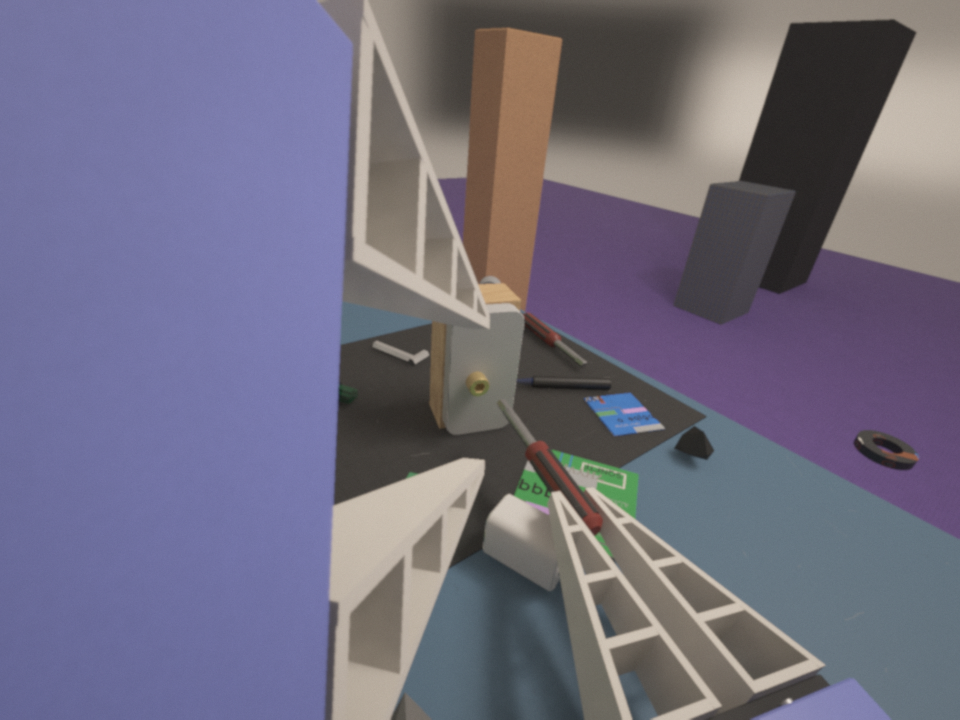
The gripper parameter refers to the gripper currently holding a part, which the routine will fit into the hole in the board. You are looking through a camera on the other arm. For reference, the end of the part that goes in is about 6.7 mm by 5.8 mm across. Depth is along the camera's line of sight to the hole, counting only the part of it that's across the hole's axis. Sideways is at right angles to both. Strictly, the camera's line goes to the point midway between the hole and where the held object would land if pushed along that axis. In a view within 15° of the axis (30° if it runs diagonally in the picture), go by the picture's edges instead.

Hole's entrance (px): (479, 387)
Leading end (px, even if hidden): (500, 402)
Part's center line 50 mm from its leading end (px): (538, 453)
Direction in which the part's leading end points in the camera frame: [-0.38, -0.51, 0.77]
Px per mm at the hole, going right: 1.5
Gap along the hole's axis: 11.8 mm
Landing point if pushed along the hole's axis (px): (494, 392)
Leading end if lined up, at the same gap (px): (485, 398)
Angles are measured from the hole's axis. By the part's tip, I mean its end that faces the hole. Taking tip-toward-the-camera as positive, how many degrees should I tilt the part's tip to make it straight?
-3 degrees
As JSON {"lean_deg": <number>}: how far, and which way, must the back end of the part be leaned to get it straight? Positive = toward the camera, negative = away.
{"lean_deg": 3}
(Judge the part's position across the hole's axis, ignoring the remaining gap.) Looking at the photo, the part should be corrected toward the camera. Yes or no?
Yes
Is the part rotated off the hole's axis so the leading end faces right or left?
Left
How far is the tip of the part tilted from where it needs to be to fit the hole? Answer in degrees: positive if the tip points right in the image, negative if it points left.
-2°
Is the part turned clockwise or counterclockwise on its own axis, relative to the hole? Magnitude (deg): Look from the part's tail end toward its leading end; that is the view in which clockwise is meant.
Can't tell exactly from this view: probably between 21° clockwise and 9° counterclockwise. A closer look or another angle would help.
